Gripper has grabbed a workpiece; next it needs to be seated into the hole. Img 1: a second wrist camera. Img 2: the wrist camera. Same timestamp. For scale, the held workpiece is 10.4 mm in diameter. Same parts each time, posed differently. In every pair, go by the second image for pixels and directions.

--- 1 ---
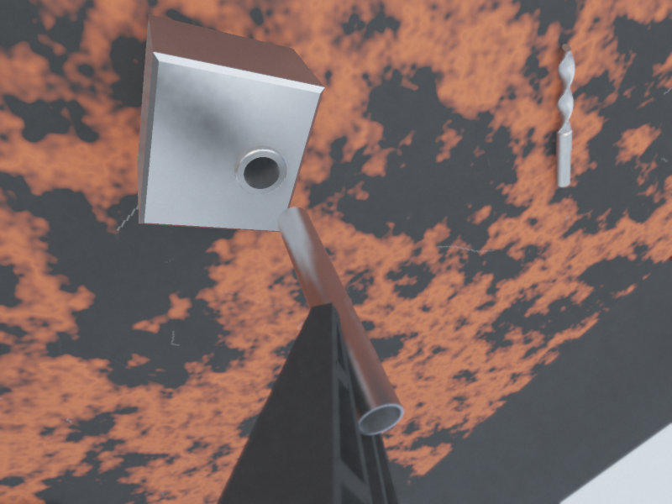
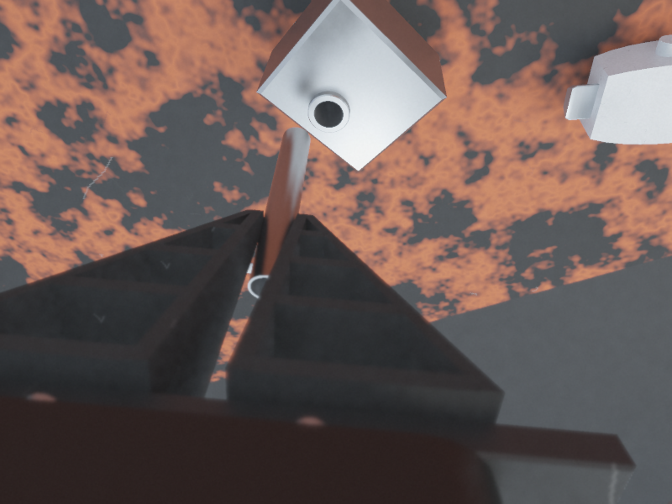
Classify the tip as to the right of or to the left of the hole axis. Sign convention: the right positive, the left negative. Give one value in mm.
-10
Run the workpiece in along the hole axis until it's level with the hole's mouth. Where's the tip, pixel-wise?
[301, 117]

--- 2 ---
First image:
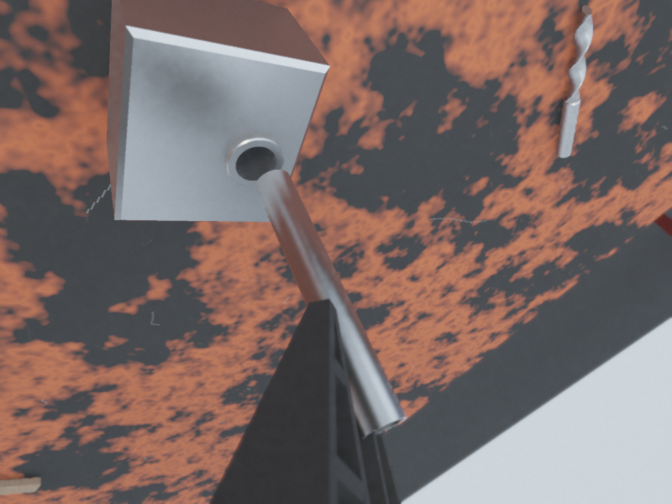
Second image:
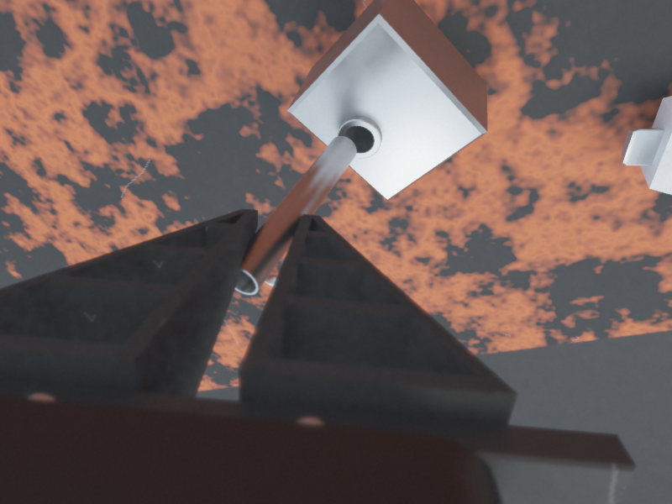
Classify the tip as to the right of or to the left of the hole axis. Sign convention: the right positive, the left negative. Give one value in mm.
-4
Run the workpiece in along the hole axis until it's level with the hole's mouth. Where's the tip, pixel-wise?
[346, 142]

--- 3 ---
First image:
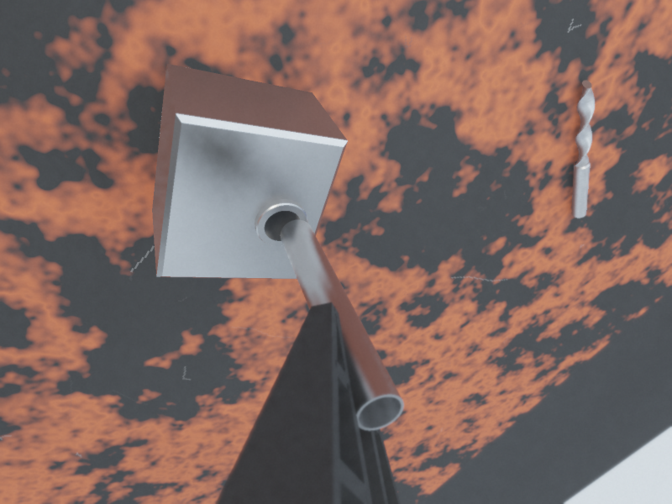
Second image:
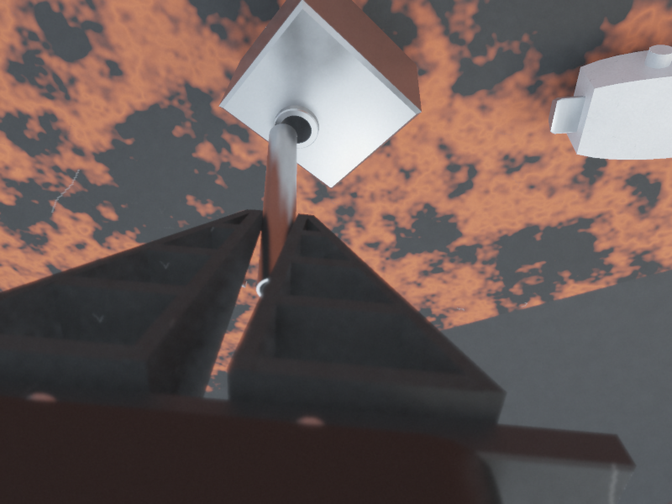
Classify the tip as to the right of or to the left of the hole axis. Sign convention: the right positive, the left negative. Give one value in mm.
-4
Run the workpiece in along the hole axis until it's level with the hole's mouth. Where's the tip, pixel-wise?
[283, 134]
